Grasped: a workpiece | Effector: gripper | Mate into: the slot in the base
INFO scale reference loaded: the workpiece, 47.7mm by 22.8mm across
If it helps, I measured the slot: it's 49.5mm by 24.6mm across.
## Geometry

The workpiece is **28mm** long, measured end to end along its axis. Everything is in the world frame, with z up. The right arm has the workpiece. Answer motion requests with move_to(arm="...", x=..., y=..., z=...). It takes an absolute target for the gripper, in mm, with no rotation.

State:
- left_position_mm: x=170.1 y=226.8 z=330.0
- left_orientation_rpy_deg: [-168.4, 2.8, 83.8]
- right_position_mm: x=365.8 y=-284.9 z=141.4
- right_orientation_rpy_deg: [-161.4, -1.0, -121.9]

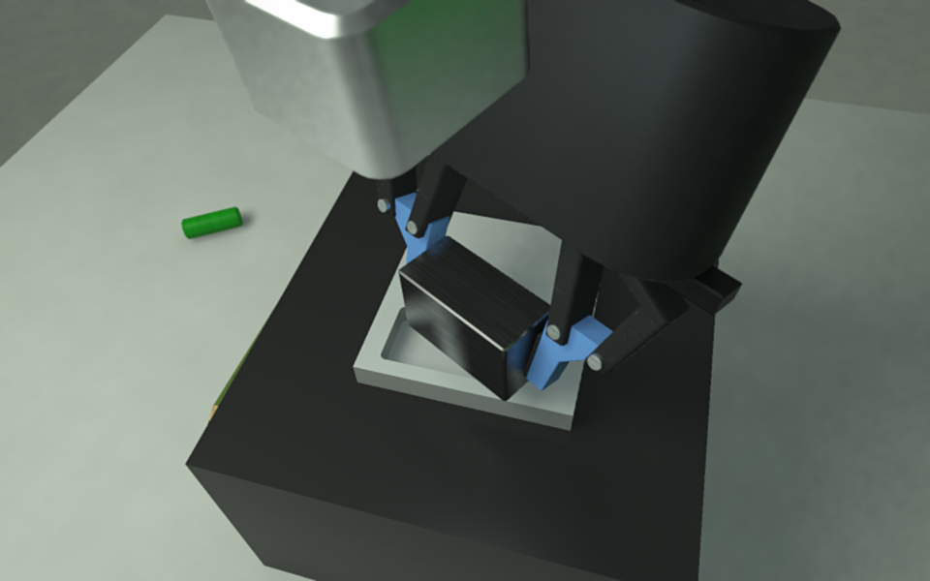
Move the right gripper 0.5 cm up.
move_to(arm="right", x=365.8, y=-284.9, z=146.4)
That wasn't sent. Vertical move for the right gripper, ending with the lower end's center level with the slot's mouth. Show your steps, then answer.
Now at x=365.8 y=-284.9 z=141.4
Move by x=0.0 y=0.0 z=-9.9
x: 365.8 + 0.0 = 365.8
y: -284.9 + 0.0 = -284.9
z: 141.4 - 9.9 = 131.5
So: move_to(arm="right", x=365.8, y=-284.9, z=131.5)
